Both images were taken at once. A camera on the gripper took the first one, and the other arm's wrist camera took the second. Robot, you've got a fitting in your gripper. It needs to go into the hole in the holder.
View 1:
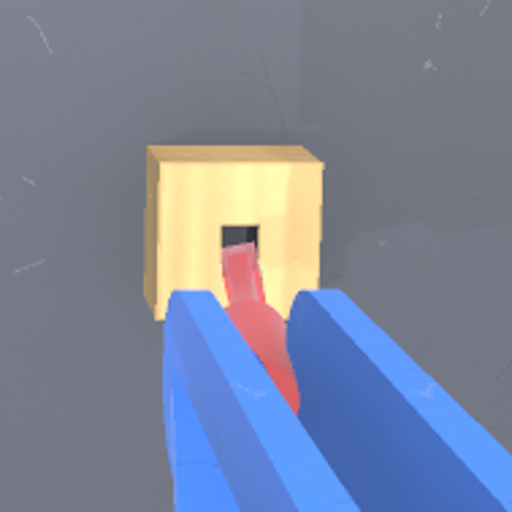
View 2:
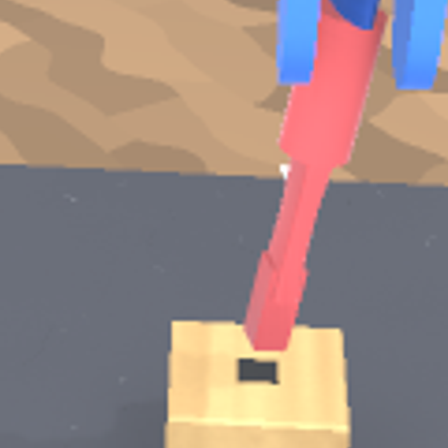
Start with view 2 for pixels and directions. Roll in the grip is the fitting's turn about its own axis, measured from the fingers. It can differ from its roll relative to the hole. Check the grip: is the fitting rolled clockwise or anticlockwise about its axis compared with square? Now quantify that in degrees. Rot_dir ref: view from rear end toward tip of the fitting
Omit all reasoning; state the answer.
15 degrees anticlockwise

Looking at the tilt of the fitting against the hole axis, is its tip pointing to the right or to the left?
Left

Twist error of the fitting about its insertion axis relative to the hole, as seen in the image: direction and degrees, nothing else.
counterclockwise 15°

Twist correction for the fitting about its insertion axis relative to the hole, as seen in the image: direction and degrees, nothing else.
clockwise 15°

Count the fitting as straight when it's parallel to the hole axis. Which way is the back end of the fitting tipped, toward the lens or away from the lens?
Away from the lens

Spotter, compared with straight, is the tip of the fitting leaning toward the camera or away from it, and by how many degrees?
Toward the camera, 5°

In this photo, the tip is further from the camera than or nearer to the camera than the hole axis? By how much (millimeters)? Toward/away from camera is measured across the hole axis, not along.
1.0 mm further

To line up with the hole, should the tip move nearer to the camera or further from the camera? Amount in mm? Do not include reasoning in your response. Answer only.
1.0 mm nearer
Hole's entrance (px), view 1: (239, 243)
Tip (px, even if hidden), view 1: (240, 259)
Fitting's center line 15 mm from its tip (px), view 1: (246, 310)
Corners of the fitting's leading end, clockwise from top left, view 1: (222, 248), (252, 242), (258, 270), (229, 276)
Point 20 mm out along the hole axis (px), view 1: (281, 297)
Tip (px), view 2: (264, 342)
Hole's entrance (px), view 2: (258, 371)
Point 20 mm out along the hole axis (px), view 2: (272, 196)
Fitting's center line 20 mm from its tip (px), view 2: (310, 163)
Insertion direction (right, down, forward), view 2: [-0.03, 0.83, 0.55]
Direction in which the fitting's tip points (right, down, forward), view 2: [-0.18, 0.85, 0.49]
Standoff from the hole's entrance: 2.8 mm
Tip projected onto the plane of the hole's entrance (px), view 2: (262, 365)
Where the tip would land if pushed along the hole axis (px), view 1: (235, 252)

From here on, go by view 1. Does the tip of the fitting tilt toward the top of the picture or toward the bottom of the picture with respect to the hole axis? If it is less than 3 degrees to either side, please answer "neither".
Up

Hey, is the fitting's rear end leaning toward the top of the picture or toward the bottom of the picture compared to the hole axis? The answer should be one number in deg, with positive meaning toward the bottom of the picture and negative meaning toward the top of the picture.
4
